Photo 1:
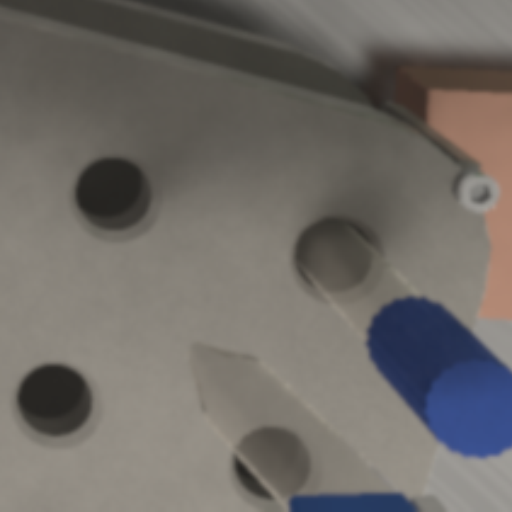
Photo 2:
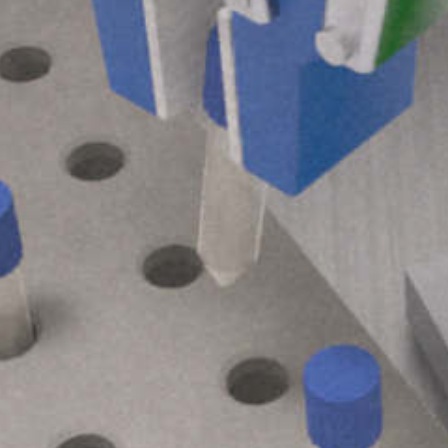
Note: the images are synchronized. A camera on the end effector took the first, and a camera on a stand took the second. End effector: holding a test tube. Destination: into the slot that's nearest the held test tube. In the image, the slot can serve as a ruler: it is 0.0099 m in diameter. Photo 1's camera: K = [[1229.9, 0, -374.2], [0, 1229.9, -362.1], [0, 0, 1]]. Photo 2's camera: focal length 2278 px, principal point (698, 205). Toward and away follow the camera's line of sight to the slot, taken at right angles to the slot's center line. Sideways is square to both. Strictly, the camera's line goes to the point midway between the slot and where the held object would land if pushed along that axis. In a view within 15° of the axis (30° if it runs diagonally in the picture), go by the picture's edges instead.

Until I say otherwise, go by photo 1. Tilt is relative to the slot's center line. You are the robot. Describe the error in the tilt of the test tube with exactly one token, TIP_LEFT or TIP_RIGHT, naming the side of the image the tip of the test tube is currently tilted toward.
TIP_LEFT
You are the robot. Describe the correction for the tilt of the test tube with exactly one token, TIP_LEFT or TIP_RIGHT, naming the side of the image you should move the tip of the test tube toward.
TIP_RIGHT
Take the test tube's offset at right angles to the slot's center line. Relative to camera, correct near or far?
Near
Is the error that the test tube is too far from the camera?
Yes
